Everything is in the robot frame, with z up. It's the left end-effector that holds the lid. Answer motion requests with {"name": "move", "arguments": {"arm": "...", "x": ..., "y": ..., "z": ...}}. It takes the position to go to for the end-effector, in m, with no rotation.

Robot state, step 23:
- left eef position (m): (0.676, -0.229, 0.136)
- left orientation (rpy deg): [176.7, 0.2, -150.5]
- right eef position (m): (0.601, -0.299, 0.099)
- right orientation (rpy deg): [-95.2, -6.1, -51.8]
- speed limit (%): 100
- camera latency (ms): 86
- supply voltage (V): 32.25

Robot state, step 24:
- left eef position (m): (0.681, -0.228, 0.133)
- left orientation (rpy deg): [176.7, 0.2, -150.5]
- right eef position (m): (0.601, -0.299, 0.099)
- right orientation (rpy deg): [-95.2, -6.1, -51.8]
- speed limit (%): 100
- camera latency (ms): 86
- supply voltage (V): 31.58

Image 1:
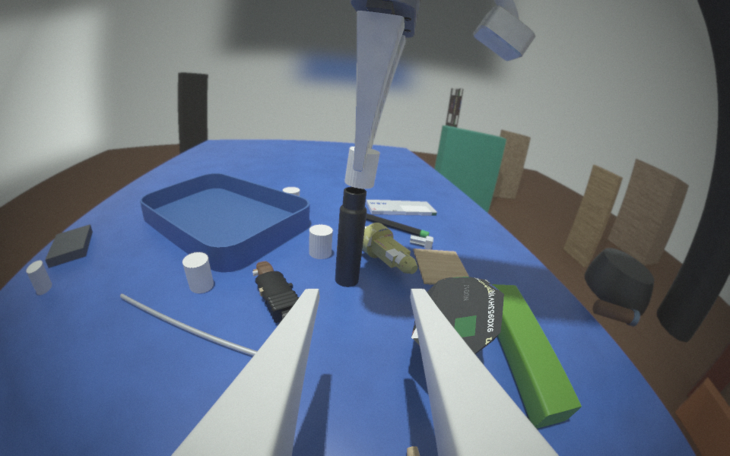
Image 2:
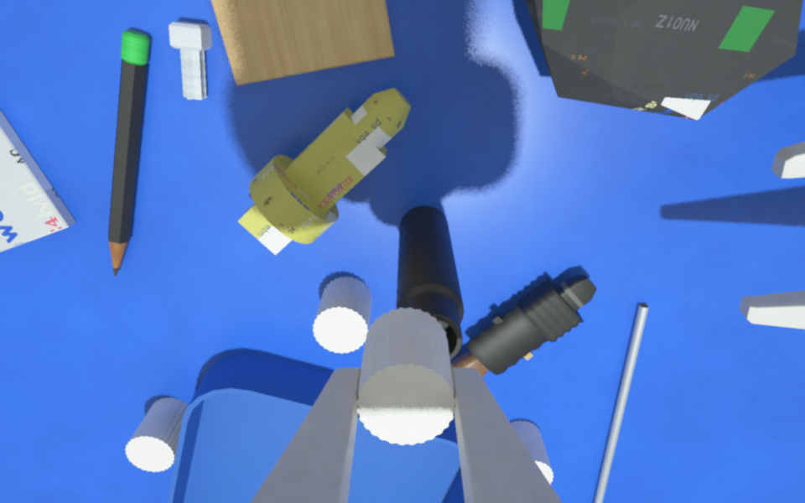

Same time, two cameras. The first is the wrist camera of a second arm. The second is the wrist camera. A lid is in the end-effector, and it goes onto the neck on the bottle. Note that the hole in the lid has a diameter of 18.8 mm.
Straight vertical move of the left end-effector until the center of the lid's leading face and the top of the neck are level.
{"name": "move", "arguments": {"arm": "left", "x": 0.681, "y": -0.228, "z": 0.129}}
